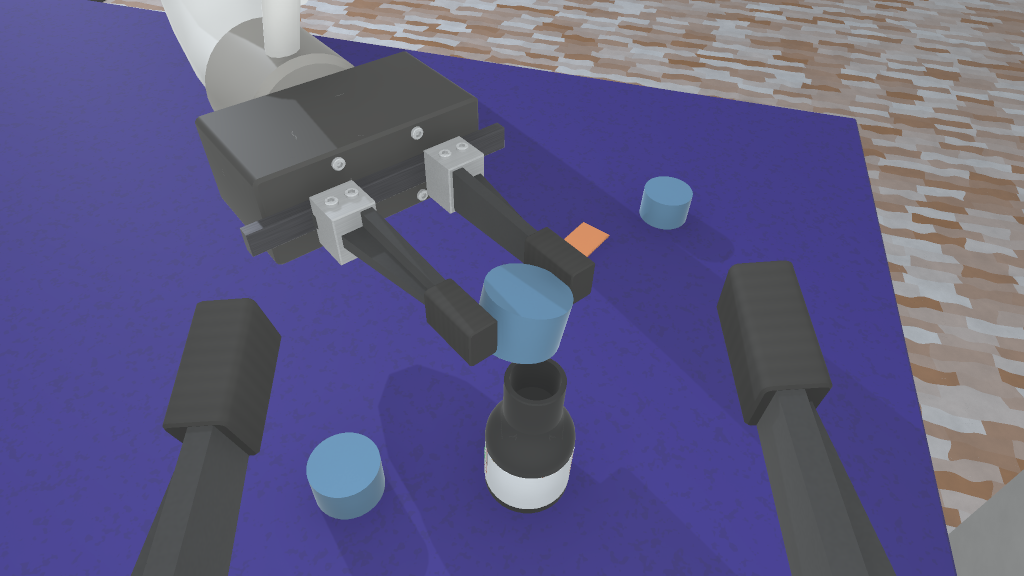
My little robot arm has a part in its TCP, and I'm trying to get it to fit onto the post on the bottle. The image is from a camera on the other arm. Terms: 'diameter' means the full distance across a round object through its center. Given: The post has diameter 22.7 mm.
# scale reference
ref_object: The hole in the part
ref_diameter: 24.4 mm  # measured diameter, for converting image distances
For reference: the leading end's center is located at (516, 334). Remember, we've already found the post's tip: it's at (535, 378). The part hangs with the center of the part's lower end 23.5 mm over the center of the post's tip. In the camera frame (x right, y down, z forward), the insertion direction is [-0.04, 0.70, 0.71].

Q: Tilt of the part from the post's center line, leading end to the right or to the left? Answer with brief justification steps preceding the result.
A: Leading end at (516, 334)
10 mm back along its center line: (523, 311)
If it were straight, that would be at (517, 314)
The difference has a component of 4.9 px to the right
At about 3.09 px/mm, that's 4.9 / 3.09 = 1.6 mm
Its rear end leans asin(1.6 / 10) = 9° that way, so its leading end points to the left
So: left
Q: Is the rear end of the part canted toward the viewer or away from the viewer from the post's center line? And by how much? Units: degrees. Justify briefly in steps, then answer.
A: Leading end at (516, 334)
10 mm back along its center line: (523, 311)
If it were straight, that would be at (517, 314)
The difference has a component of 4.0 px away from the viewer
At about 2.29 px/mm, that's 4.0 / 2.29 = 1.7 mm
Its rear end leans asin(1.7 / 10) = 10° that way, so its leading end points toward the viewer
So: 10° away
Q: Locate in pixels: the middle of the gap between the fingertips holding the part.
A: (535, 313)
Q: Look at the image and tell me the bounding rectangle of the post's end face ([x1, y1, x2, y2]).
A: [505, 355, 565, 404]
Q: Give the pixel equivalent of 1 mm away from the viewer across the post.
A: 2.3
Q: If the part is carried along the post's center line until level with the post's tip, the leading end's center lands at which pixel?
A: (514, 376)
